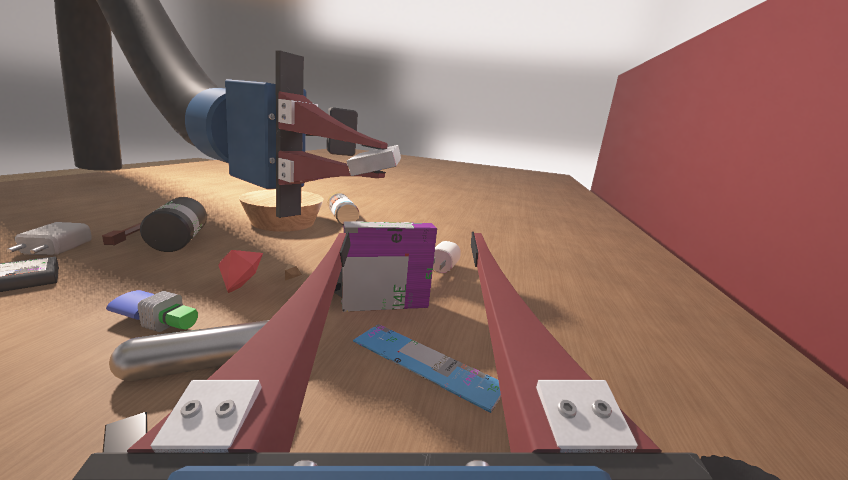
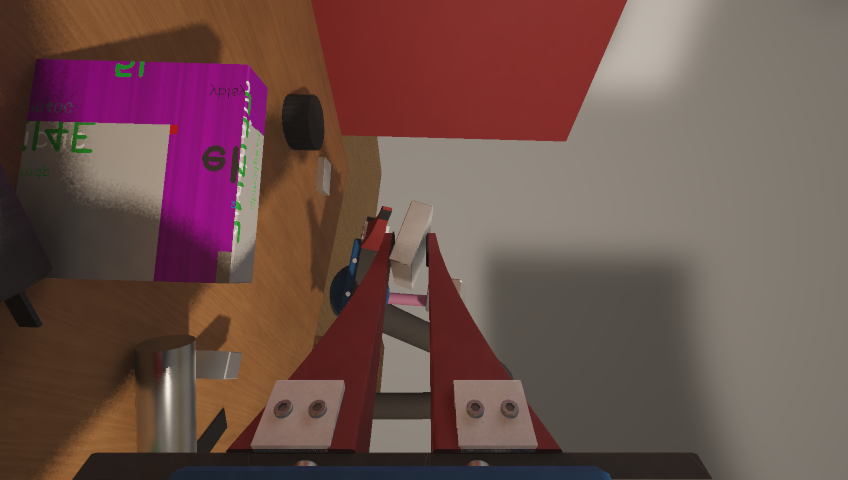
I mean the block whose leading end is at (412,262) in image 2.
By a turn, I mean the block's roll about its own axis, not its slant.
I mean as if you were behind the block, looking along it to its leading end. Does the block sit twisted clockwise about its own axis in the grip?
yes

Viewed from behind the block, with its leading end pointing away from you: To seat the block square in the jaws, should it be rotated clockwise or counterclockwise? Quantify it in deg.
counterclockwise, 19 degrees

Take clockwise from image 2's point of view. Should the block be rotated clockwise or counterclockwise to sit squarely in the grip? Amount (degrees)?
counterclockwise, 19 degrees
